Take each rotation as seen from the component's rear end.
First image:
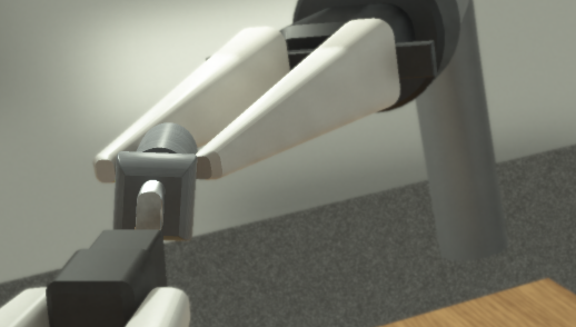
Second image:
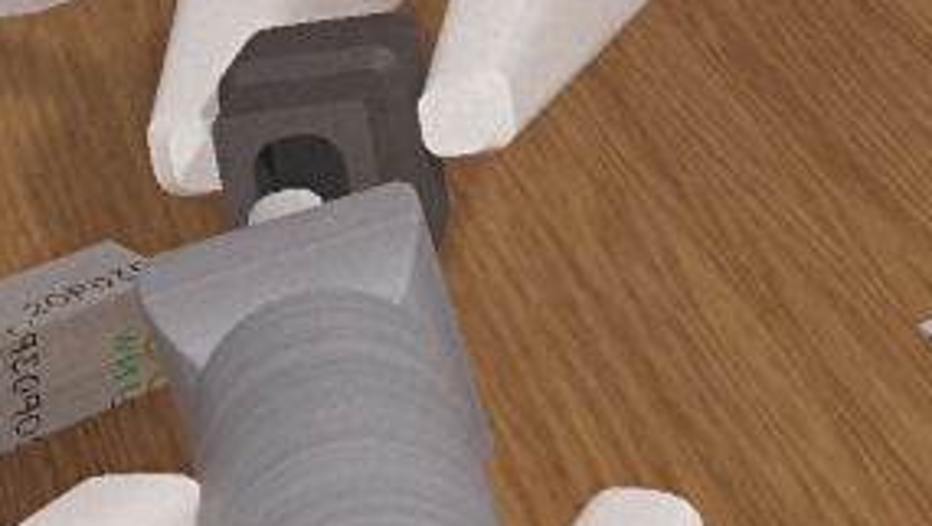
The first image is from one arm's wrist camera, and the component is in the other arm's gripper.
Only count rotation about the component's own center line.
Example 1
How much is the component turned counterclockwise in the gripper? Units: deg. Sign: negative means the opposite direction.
10.8
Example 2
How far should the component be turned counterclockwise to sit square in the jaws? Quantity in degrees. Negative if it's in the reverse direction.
-10.8
